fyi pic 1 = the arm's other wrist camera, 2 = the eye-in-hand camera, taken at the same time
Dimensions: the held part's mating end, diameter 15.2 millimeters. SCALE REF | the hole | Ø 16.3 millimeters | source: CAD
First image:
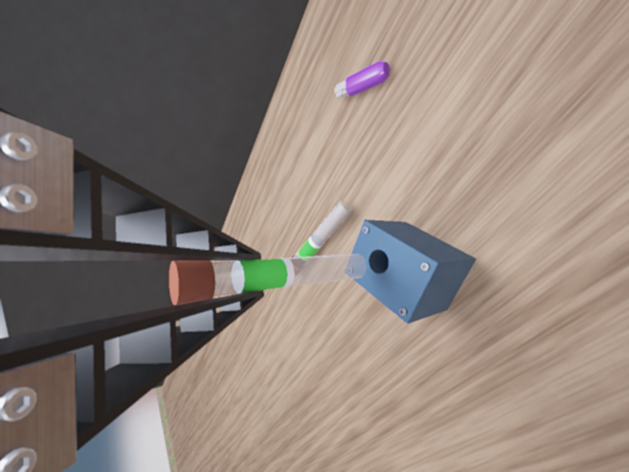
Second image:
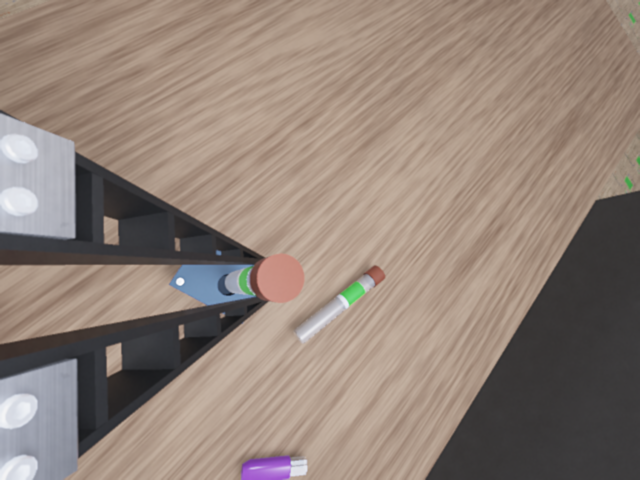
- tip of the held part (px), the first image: (358, 265)
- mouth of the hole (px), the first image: (378, 261)
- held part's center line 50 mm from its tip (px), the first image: (292, 271)
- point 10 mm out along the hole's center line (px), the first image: (368, 262)
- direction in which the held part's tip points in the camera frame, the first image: [0.81, -0.01, 0.59]
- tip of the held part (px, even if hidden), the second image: (236, 282)
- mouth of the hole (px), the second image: (228, 284)
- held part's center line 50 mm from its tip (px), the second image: (250, 280)
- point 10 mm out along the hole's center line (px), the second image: (229, 284)
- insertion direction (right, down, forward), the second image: [-0.34, 0.13, 0.93]
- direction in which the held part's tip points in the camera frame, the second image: [-0.40, 0.13, 0.91]
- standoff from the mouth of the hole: 15.2 mm
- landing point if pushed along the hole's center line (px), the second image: (234, 282)
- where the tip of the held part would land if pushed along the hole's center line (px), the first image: (373, 264)
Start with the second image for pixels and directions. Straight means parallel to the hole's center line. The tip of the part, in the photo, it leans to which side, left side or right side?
left
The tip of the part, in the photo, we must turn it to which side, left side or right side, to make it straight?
right
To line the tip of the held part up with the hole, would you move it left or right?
left
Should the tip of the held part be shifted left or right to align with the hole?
left
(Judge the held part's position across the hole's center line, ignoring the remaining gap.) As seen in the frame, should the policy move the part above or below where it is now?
Below
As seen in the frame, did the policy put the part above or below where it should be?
Above
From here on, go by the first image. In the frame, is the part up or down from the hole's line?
It's down from the line in the frame.
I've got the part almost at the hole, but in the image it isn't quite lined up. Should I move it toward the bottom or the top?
top
